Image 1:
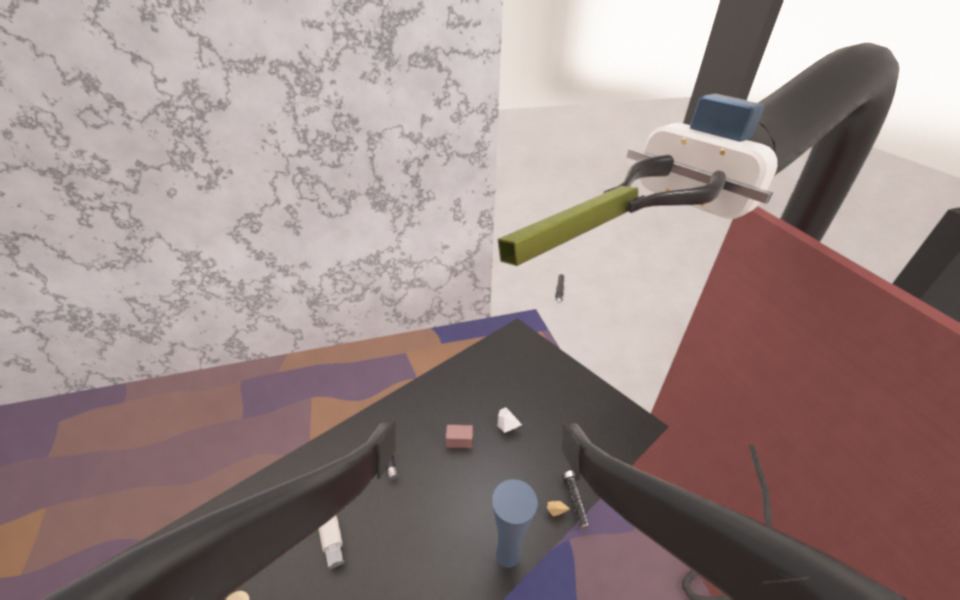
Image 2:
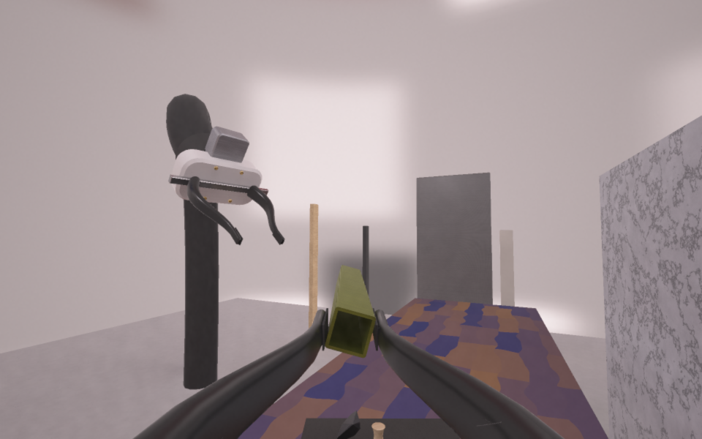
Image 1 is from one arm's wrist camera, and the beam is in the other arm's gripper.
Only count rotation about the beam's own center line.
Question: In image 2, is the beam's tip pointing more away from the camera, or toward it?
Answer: Away

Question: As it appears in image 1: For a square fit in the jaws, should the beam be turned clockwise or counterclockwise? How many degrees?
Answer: Clockwise, 15°

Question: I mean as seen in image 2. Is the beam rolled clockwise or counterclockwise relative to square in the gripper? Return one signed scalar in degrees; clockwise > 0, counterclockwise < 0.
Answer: 15

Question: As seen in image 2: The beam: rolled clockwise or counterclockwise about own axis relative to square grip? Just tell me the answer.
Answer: Clockwise

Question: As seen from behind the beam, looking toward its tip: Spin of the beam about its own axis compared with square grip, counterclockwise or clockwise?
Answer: Clockwise
